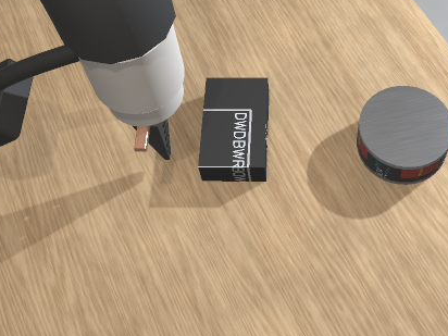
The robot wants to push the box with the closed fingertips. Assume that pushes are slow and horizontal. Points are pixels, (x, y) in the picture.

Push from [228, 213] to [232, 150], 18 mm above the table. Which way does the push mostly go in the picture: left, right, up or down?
up

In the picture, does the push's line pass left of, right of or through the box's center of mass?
Through it

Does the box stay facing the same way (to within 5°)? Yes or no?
Yes
